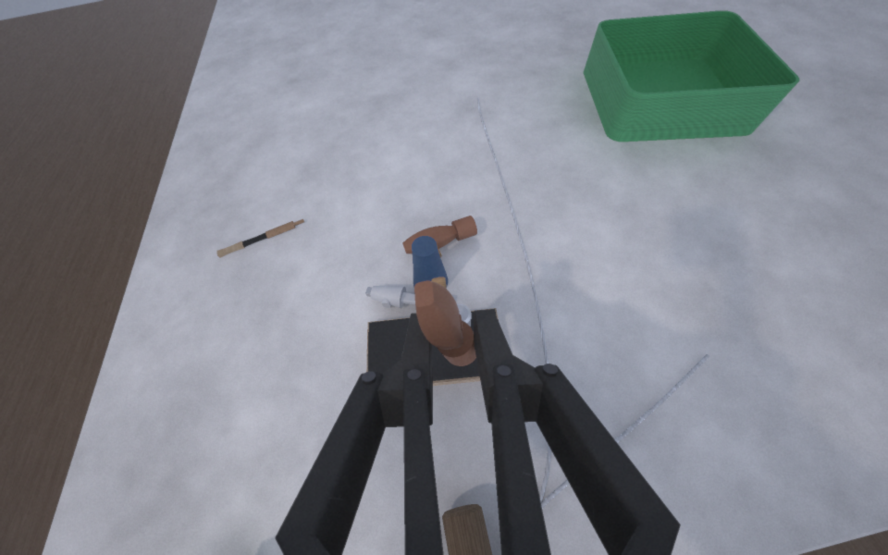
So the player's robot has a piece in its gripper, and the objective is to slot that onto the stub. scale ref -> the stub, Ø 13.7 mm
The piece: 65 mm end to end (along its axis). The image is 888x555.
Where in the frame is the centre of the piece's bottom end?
[461, 348]

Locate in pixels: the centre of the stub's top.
[459, 313]

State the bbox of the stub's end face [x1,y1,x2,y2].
[450, 305, 468, 321]

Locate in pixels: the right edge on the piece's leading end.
[479, 347]

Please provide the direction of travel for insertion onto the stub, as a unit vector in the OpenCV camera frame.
[0.08, 0.48, 0.87]

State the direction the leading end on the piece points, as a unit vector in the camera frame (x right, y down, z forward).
[0.27, 0.47, 0.84]

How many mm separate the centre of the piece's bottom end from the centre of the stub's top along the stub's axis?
11.0 mm

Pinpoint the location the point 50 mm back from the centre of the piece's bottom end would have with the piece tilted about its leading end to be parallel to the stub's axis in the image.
[460, 308]

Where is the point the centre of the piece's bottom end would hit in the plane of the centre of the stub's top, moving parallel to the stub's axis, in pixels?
[461, 354]

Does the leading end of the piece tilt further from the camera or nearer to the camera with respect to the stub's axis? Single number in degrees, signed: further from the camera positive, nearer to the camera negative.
+0.4

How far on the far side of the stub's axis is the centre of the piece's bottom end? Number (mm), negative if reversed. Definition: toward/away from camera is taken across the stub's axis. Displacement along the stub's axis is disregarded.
-23.8

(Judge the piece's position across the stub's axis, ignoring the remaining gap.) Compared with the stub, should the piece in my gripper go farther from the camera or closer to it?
It should go farther from the camera.

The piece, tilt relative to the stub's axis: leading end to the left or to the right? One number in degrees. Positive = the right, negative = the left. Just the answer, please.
+10.9

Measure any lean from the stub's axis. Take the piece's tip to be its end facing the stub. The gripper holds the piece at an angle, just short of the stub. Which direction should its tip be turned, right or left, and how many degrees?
Left, 10.9 degrees
